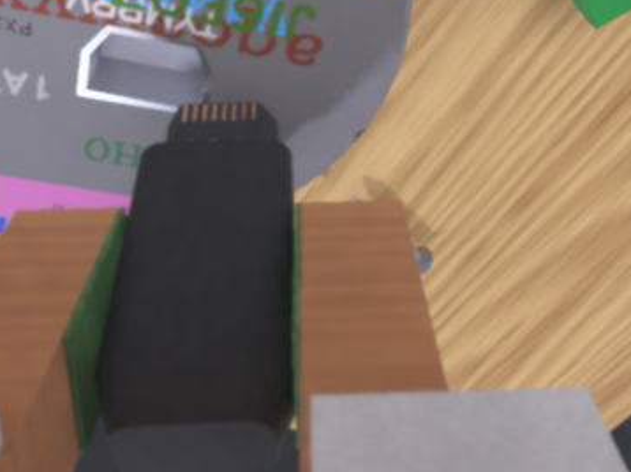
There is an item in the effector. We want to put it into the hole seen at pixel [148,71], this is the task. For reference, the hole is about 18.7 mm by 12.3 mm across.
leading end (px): [223, 127]
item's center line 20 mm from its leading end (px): [214, 230]
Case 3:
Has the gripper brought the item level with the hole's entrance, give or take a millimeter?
yes
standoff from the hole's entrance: 0.9 mm
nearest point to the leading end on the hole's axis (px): [147, 74]
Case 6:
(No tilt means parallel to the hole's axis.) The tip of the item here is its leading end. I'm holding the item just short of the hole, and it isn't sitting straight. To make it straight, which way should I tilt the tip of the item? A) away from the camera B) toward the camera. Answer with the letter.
A
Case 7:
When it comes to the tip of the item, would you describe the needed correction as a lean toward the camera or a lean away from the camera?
Away
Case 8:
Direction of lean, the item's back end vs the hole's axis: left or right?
right
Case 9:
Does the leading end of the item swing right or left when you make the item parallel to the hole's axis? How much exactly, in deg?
3 deg right
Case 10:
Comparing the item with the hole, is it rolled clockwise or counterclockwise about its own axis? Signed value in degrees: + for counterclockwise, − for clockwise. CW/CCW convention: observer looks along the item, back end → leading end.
15
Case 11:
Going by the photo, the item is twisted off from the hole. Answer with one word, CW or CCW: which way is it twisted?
CCW
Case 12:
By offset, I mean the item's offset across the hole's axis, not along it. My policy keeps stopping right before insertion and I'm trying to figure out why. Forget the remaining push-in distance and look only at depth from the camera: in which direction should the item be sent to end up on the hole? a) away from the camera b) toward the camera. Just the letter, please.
b
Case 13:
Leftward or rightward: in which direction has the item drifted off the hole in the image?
Rightward
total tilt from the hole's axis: 6 deg
